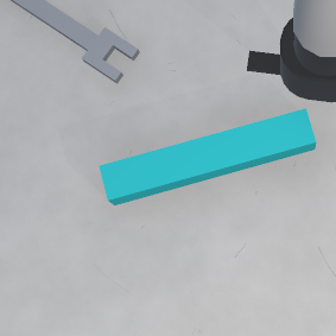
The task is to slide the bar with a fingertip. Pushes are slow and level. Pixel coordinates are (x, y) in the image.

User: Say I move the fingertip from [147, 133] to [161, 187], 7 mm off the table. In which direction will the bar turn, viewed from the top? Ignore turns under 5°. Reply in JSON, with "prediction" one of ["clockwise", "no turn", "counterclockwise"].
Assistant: {"prediction": "counterclockwise"}
